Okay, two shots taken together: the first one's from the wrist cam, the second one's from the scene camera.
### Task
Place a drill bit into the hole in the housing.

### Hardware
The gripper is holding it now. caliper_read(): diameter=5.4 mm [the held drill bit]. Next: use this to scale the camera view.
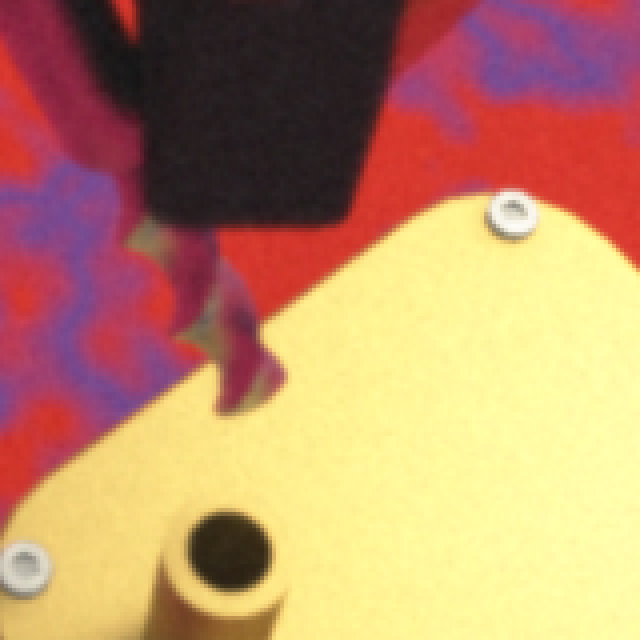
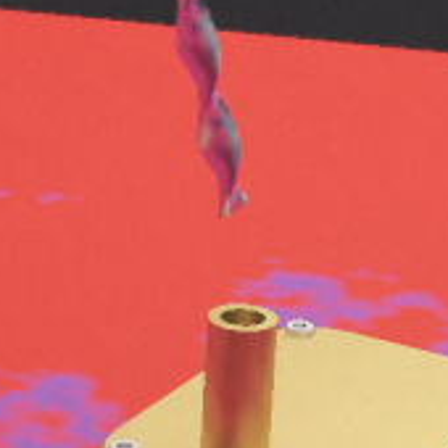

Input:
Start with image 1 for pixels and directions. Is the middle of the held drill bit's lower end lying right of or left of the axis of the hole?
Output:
left
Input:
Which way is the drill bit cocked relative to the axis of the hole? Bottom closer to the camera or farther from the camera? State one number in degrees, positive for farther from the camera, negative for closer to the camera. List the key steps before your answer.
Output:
Bottom at [250, 392]
30 mm back along its center line: [147, 193]
If it were straight, that would be at [314, 149]
The difference has a component of 73.6 px closer to the camera
At about 16.39 px/mm, that's 73.6 / 16.39 = 4.5 mm
Its top leans asin(4.5 / 30) = 9° that way, so its bottom points farther from the camera
So: 9
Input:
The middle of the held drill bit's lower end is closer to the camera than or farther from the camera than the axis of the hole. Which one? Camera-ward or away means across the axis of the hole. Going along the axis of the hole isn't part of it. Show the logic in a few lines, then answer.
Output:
Image 1: bottom at [250, 392], hole at [229, 551]
Image 2: bottom at [232, 207], hole at [242, 317]
Let g be the gap along the axis, d the offset away from image 1's camera, and s the offset to the right in image 1
s ≈ -1.4 mm
In image 1 it looks 9.9 mm out along the axis: 0.37 g + 0.93 d + 0.01 s = 9.9
In image 2 it looks 13.8 mm out along the axis: 0.93 g + 0.37 d + 0.06 s = 13.8
Solving: g = 12.7 mm, d = 5.6 mm
So: farther
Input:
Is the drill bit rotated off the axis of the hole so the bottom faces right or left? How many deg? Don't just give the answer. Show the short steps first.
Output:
Bottom at [250, 392]
30 mm back along its center line: [147, 193]
If it were straight, that would be at [314, 149]
The difference has a component of 148.3 px left
At about 19.26 px/mm, that's 148.3 / 19.26 = 7.7 mm
Its top leans asin(7.7 / 30) = 15° that way, so its bottom points right
So: right, 15°
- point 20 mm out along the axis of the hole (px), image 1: [264, 428]
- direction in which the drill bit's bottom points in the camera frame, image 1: [0.29, 0.46, 0.84]
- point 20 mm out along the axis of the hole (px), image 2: [252, 168]
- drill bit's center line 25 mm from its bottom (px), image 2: [194, 33]
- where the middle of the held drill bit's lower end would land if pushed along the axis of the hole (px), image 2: [226, 301]
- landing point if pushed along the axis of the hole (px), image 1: [229, 472]
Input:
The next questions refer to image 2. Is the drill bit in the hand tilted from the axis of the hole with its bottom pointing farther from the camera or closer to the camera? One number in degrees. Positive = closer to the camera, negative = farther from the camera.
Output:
-11
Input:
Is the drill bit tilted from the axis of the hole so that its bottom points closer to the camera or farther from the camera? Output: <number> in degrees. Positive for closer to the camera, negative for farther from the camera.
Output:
-11
